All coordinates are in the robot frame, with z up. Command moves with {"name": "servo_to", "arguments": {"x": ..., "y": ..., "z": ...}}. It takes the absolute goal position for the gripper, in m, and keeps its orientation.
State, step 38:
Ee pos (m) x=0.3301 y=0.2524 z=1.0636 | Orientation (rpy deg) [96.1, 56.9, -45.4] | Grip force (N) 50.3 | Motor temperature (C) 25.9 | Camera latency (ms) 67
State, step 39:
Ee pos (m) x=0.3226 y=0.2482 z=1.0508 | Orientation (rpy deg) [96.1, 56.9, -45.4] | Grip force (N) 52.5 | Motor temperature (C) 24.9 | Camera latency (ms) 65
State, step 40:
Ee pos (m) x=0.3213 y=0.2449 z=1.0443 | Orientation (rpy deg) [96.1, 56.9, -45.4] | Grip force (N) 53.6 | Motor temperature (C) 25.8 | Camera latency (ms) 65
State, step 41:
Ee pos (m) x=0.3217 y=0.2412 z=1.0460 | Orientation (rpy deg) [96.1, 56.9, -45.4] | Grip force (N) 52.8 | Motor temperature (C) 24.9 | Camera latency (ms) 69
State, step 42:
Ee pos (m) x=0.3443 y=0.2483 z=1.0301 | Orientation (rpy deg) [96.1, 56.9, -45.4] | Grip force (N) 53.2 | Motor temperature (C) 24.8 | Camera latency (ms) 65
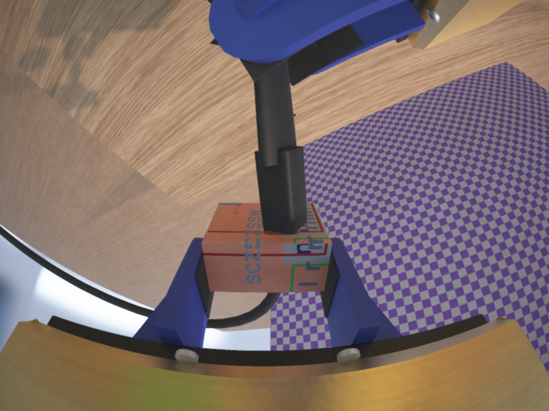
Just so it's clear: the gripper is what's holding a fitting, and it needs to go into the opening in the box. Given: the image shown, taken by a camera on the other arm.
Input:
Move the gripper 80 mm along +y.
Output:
{"name": "servo_to", "arguments": {"x": 0.3443, "y": 0.3283, "z": 1.0301}}
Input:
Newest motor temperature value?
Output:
24.8 C
